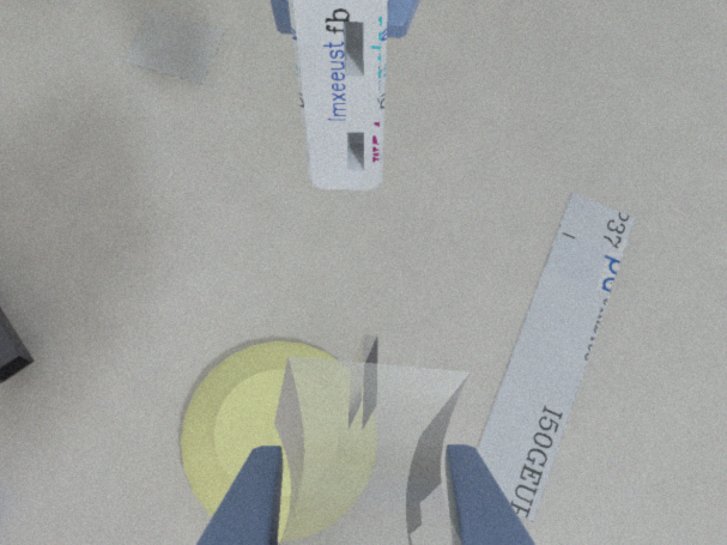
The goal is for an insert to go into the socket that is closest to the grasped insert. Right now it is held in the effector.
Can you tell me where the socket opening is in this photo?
x=353, y=50
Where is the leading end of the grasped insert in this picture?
x=363, y=350
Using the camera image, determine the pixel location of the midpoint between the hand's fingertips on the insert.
x=363, y=454
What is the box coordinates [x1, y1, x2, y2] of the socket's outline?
[342, 21, 363, 76]
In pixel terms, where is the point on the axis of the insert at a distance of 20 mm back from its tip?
x=360, y=467
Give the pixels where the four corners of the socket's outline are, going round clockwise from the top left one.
x=342, y=21, x=363, y=21, x=363, y=76, x=344, y=75
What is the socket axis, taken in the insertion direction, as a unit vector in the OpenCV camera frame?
[0.04, -0.87, 0.50]
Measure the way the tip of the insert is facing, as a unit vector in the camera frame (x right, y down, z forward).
[0.04, -0.87, 0.50]
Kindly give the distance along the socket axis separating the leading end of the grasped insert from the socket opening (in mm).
69.6
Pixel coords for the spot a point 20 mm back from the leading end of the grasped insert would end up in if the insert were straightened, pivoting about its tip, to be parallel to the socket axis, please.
x=360, y=467
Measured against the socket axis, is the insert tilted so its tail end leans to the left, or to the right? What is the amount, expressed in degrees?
0 degrees
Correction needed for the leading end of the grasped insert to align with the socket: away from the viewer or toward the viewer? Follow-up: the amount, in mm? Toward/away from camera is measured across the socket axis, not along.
0.5 mm toward
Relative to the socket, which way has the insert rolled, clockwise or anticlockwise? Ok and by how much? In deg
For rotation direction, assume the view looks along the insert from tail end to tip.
10 degrees clockwise
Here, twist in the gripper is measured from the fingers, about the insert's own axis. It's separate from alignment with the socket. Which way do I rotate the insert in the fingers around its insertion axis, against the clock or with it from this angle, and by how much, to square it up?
Against the clock, 10°
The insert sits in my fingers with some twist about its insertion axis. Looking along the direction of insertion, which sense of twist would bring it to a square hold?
Counterclockwise
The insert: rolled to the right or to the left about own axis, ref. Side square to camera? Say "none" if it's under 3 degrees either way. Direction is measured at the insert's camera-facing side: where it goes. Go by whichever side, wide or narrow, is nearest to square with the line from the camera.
right
